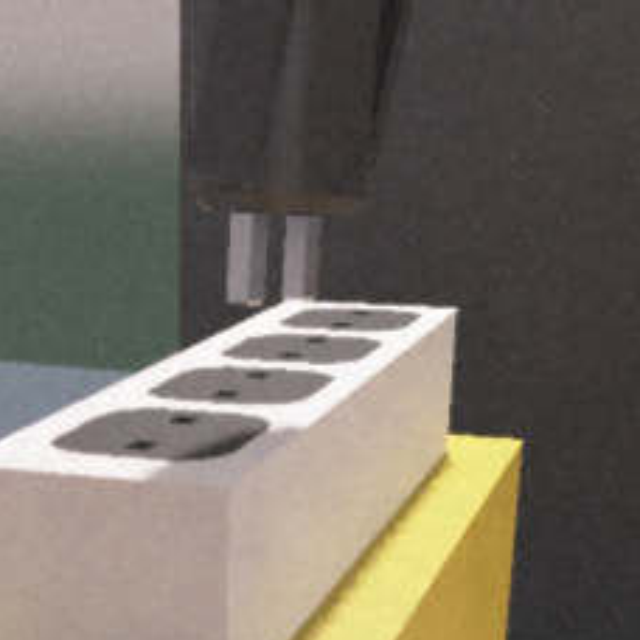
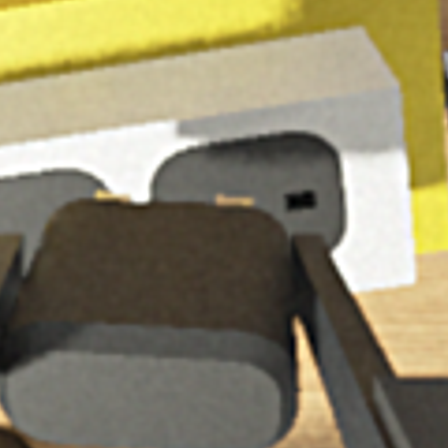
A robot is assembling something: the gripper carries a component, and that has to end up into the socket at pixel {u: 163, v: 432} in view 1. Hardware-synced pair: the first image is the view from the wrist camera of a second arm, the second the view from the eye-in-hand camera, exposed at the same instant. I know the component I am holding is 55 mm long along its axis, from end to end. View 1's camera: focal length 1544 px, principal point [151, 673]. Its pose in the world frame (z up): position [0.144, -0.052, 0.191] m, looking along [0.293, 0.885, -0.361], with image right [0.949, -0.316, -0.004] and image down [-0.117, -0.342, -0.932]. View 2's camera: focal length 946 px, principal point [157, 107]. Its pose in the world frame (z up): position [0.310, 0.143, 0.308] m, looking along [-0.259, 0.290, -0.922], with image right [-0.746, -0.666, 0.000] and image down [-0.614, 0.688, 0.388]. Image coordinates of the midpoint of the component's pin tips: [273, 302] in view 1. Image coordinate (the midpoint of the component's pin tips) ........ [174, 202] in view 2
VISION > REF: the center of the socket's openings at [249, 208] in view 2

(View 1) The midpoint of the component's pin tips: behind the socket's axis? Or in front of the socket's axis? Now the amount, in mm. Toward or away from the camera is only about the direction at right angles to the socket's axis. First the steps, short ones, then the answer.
View 1: tip at [273, 302], socket at [163, 432]
View 2: tip at [174, 202], socket at [249, 208]
Let g be the gap along the axis, d the offset away from view 1's camera, and s the offset to the right in view 1
s ≈ 19.0 mm
In view 1 it looks 22.5 mm out along the axis: 0.98 g + 0.21 d - 0.01 s = 22.5
In view 2 it looks -13.4 mm across the axis (right is positive): -0.96 d - 0.28 s = -13.4
Solving: g = 21.3 mm, d = 8.4 mm
Answer: Behind, 8.4 mm
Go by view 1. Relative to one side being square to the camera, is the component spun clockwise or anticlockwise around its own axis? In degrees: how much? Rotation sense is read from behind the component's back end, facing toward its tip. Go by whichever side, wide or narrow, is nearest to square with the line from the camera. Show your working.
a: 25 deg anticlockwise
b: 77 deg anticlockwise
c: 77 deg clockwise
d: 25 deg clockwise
Across its tip, its midline runs from [263, 302] to [283, 303]
Square to the camera, that would run from [261, 302] to [284, 303]
So it's rolled about 25° clockwise
Answer: d
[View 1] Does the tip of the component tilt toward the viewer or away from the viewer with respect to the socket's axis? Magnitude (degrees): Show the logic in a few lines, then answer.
If it were straight, the component would be seen about 82° from end-on
It's seen about 87° from end-on
Its back end leans 87 - 82 = 5° away from the viewer, so its tip points toward the viewer
Answer: Toward, 5 deg
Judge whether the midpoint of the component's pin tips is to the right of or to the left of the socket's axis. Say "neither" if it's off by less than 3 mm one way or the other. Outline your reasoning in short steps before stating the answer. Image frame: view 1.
Tip at [273, 302], socket at [163, 432]
Gap along the axis ≈ 21.3 mm
Pushed straight in, it lands at [270, 422]
Its miss has a component of 106.5 px to the right
Scale that way ≈ 5.59 px/mm
Offset = 106.5 / 5.59 = 19.1 mm
Answer: Right
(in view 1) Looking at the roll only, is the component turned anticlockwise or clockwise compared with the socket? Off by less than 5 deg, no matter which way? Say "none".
Clockwise
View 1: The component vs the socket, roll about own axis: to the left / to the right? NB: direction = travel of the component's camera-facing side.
Left
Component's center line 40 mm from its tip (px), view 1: [287, 59]
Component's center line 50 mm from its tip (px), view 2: [146, 380]
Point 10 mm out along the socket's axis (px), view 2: [253, 232]
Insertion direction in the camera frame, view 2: [0.00, -0.39, 0.92]
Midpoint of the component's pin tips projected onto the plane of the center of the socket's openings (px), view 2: [172, 153]
